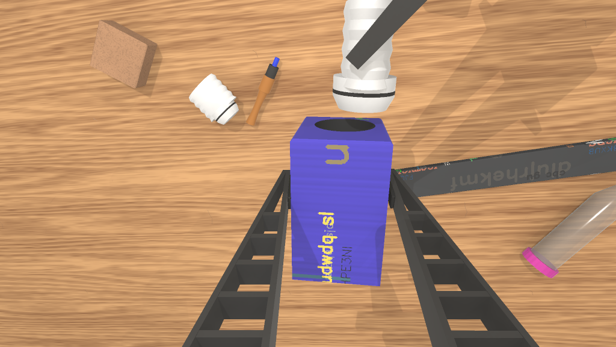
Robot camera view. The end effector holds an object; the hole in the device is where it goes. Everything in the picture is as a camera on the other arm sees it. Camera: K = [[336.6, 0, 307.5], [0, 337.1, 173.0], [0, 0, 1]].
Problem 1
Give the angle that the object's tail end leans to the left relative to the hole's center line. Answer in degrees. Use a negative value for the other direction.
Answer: -1
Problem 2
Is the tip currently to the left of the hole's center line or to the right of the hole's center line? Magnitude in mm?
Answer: right, 6.4 mm
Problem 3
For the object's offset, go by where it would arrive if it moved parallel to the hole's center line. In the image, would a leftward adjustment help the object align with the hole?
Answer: Yes
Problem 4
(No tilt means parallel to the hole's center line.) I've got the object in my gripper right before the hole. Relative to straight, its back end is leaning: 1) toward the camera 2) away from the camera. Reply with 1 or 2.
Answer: 1
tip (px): [362, 107]
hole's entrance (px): [344, 124]
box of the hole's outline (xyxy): [314, 118, 375, 131]
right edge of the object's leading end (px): [386, 108]
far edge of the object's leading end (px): [361, 103]
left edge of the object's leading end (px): [338, 106]
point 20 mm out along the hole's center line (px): [346, 71]
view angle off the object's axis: 79°
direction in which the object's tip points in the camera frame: [-0.02, 0.93, 0.37]
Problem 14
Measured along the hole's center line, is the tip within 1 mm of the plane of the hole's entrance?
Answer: no
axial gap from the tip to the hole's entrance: 6.3 mm
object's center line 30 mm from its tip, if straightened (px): [367, 22]
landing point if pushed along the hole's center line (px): [361, 124]
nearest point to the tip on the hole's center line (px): [345, 108]
